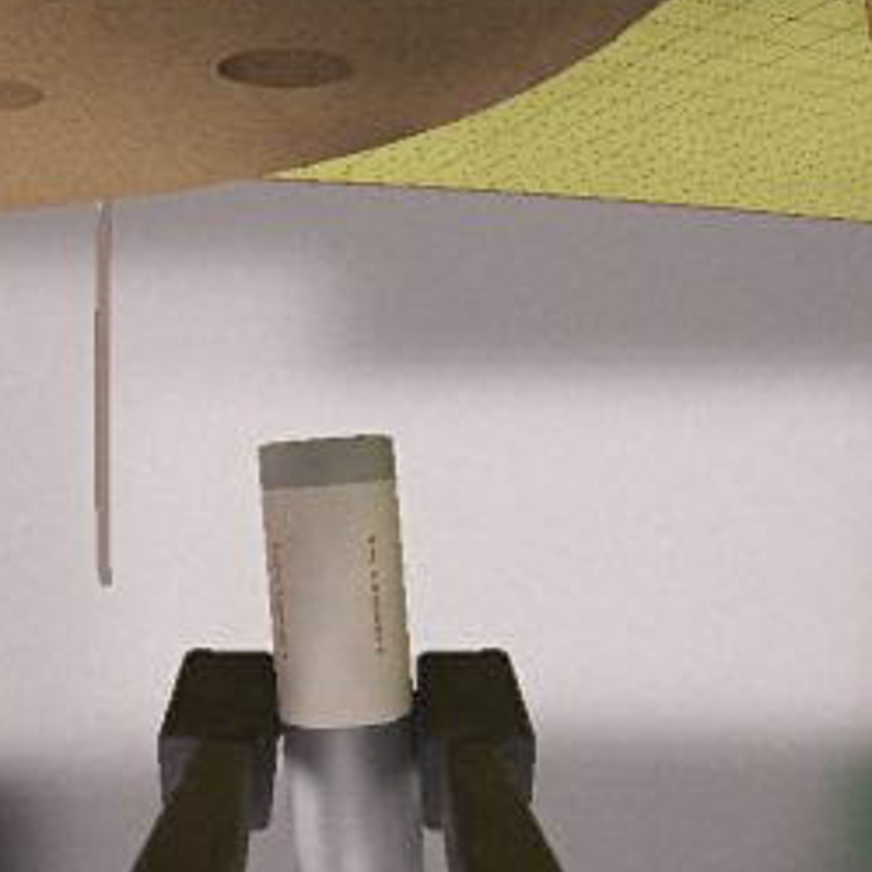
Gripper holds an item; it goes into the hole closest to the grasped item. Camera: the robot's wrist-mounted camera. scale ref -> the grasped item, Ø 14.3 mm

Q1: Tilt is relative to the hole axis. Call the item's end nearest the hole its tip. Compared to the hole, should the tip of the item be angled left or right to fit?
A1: Right.
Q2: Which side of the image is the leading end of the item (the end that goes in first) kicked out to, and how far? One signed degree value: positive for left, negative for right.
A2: 4.3°
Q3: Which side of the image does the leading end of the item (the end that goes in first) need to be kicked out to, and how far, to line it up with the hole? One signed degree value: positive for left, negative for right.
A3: -4.3°
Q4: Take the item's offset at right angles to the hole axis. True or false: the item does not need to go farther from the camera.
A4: True
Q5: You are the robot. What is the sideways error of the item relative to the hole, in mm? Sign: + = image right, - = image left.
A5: +4.2 mm
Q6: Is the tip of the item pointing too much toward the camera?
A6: No
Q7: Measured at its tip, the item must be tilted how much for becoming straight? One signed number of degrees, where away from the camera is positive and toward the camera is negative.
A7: -4.1°
